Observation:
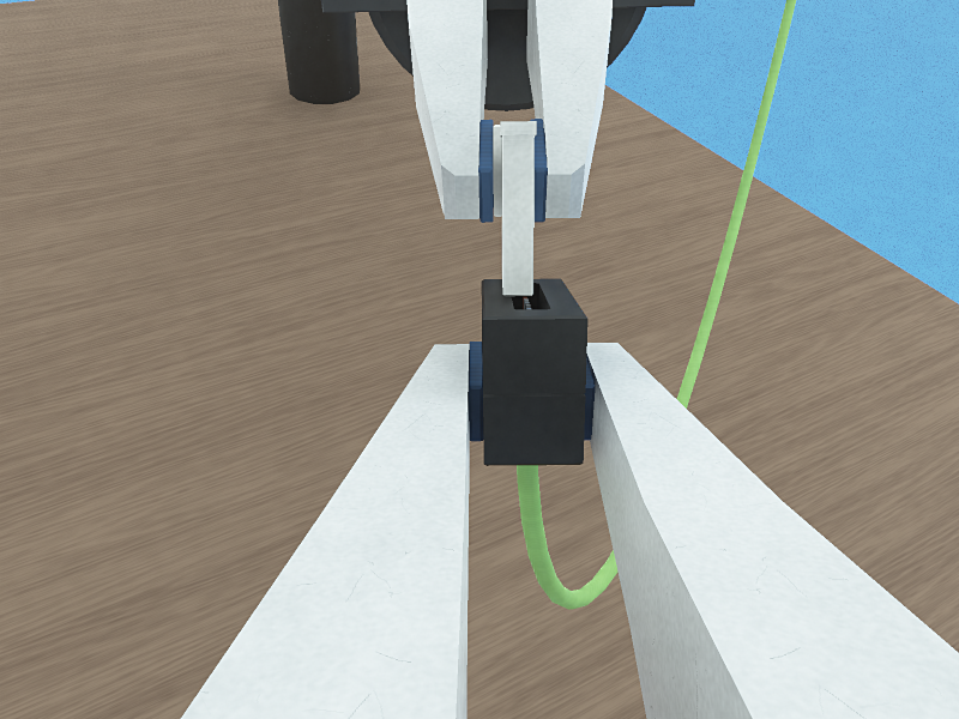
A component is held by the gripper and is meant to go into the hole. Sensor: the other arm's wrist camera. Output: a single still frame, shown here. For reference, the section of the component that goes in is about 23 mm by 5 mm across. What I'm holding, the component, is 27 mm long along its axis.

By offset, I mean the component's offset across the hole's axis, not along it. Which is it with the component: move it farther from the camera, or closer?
Move it closer to the camera, 7.8 mm.

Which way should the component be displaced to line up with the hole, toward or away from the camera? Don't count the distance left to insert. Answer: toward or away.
toward

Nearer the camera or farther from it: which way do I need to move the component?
Nearer the camera.

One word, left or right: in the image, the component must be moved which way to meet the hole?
right

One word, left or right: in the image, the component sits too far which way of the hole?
left

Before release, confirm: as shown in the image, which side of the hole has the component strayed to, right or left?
Left
